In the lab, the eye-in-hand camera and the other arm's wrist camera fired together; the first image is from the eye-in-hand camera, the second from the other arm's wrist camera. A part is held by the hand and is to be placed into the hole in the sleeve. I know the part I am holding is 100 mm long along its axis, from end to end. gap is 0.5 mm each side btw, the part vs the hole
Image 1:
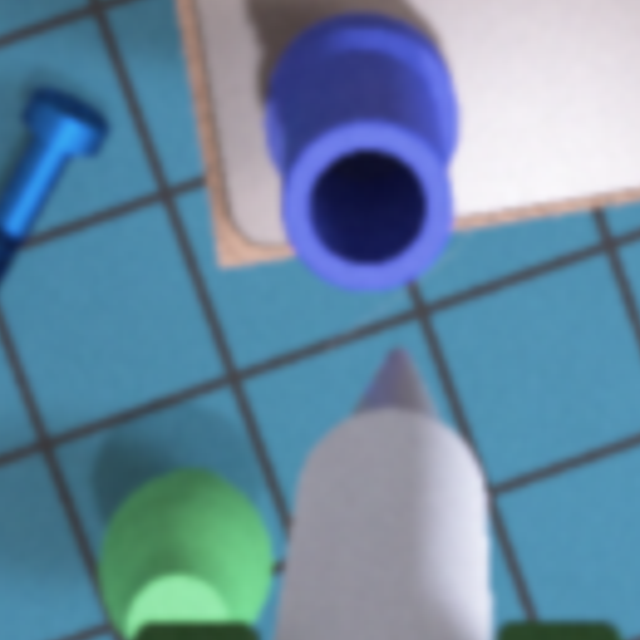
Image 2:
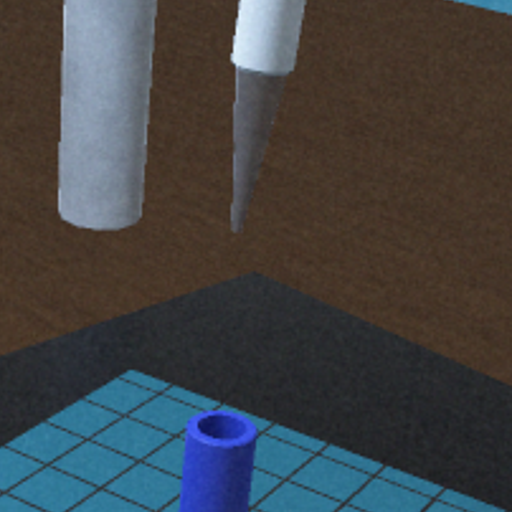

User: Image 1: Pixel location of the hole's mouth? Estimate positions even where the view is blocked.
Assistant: (367, 207)
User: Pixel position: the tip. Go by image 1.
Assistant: (398, 360)
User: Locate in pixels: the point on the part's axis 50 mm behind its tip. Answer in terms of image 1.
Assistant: (385, 604)
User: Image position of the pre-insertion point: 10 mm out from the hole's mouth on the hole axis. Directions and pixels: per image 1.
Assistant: (369, 236)
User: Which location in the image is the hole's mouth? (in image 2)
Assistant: (222, 427)
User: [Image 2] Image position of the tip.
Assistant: (236, 230)
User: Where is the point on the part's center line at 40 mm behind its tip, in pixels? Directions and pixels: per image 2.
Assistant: (269, 19)
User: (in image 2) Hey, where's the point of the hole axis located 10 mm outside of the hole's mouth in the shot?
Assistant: (226, 385)
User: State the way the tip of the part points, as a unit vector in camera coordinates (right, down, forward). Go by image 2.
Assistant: [-0.11, 0.85, 0.51]
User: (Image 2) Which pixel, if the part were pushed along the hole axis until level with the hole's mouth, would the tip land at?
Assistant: (216, 428)
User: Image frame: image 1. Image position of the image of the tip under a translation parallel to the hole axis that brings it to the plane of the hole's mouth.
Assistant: (385, 207)
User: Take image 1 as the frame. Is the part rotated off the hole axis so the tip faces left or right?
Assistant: Right
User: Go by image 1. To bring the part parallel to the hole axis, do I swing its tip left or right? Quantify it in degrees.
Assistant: Left, 2°
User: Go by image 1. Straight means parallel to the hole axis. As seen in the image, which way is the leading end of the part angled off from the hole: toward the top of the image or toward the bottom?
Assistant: bottom
